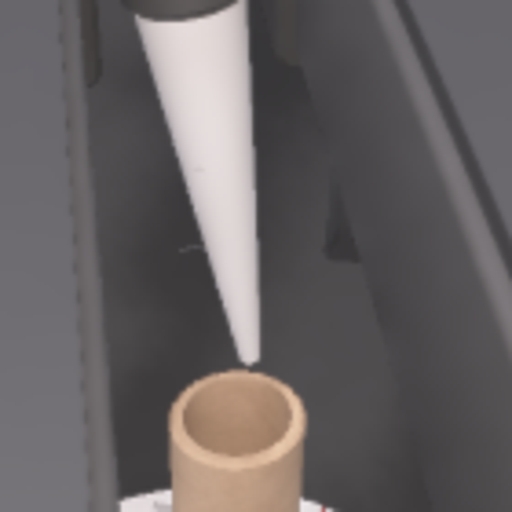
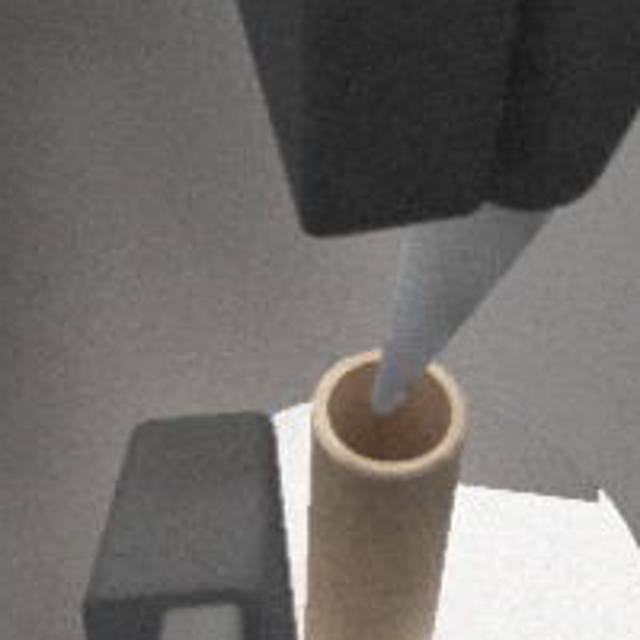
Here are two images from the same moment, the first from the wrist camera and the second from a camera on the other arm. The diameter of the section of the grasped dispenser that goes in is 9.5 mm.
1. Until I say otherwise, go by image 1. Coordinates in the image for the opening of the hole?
[237, 416]
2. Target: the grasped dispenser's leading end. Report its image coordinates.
[250, 357]
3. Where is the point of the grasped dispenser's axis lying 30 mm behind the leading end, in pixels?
[202, 74]
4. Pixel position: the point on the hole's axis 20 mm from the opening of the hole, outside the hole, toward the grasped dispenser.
[238, 264]
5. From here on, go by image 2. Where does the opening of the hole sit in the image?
[389, 410]
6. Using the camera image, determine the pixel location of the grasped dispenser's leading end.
[382, 403]
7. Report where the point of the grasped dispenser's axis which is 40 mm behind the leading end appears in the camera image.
[525, 108]
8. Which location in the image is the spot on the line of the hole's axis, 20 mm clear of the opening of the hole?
[404, 249]
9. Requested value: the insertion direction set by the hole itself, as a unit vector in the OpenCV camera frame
[-0.02, 0.60, 0.80]
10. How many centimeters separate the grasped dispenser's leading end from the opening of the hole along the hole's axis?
0.52 cm
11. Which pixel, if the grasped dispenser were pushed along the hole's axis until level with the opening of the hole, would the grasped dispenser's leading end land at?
[379, 440]
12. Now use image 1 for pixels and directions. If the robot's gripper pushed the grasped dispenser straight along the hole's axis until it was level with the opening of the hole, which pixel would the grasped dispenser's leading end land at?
[249, 393]
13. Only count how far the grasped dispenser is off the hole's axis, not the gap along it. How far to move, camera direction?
2.9 mm toward the camera.
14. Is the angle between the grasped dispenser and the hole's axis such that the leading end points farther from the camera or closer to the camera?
Closer
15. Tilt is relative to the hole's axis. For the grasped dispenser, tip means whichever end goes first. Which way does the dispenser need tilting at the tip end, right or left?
Left
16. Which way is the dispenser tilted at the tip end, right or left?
Right
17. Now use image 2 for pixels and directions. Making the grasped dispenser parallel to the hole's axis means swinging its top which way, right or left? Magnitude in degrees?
Left, 9.6°
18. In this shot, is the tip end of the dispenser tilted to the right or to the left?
It's tilted to the left.
